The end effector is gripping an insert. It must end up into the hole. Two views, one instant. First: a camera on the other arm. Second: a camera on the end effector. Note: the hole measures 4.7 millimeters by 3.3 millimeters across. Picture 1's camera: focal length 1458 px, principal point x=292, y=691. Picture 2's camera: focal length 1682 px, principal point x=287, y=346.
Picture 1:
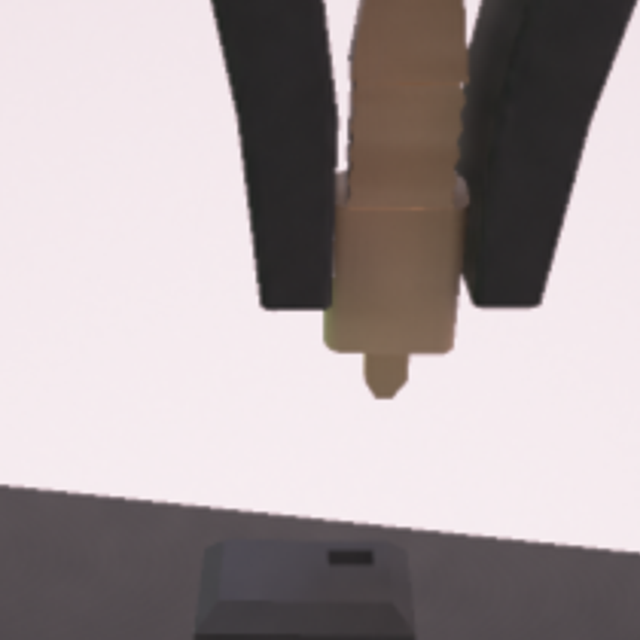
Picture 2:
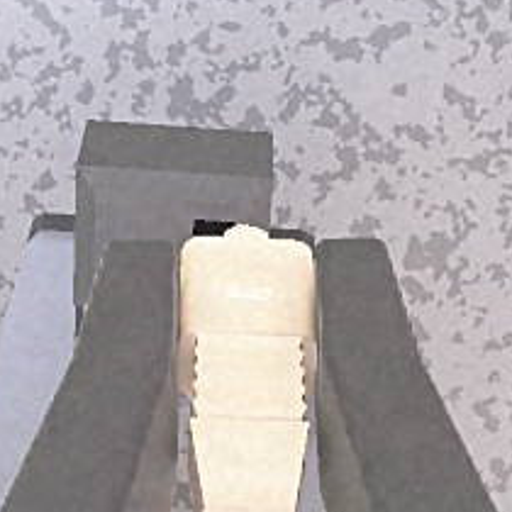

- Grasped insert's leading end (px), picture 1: x=383, y=395
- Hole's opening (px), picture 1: x=350, y=558
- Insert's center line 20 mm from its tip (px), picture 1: x=397, y=208
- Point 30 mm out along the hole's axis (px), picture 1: x=359, y=270
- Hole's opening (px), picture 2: x=213, y=234
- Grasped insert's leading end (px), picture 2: x=245, y=230
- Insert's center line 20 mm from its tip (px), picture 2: x=246, y=354
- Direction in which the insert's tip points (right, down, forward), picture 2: [-0.02, -0.62, 0.78]
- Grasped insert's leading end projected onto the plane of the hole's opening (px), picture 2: x=246, y=173
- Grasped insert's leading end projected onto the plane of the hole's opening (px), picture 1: x=378, y=524
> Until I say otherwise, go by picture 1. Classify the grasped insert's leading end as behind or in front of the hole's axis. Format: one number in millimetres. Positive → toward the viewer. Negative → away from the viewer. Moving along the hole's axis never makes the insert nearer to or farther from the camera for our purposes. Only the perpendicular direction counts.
-7.7
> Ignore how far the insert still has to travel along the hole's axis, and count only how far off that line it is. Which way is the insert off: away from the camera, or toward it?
away
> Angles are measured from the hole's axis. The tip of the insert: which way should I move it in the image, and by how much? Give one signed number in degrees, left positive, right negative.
-2°
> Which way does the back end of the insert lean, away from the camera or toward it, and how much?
Toward the camera, 9 degrees.
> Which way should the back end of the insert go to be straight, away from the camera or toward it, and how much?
Away from the camera, 9 degrees.
